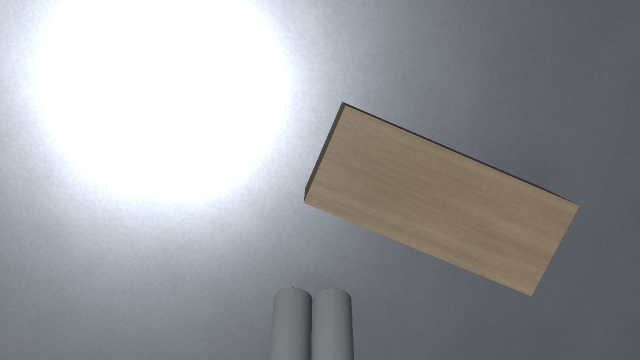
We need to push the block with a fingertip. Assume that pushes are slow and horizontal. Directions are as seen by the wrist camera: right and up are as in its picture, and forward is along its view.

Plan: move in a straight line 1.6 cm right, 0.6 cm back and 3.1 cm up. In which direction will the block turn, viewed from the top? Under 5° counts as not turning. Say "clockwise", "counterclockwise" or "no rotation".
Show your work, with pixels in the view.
The push goes from (312, 303) to (380, 175).
In the view, it goes mostly up.
The center of mass is at (434, 196).
The push's line passes left of the center of mass.
Pushing up, left of the center of mass, turns it clockwise.
Answer: clockwise

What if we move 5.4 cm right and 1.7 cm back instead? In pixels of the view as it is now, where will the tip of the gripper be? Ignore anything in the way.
(564, 322)
